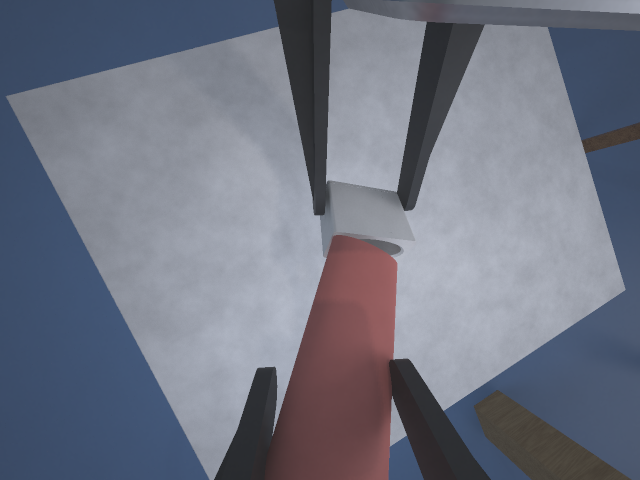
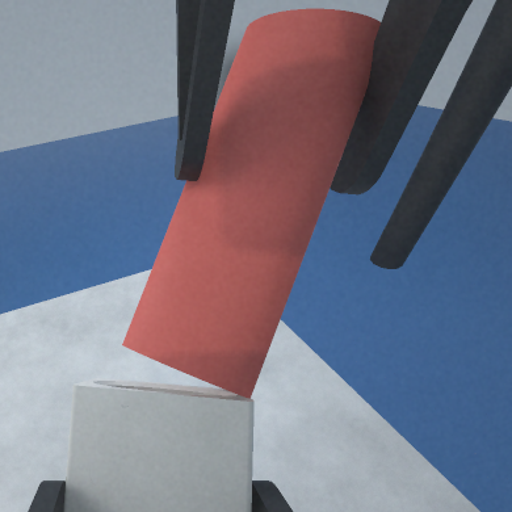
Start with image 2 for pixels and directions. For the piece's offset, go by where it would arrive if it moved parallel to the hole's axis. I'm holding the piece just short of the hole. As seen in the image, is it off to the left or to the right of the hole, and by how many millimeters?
To the right, 4.3 mm

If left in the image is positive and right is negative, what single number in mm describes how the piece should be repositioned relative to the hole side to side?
+4.3 mm

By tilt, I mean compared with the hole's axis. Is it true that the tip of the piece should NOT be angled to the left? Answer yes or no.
yes

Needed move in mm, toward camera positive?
-4.7 mm
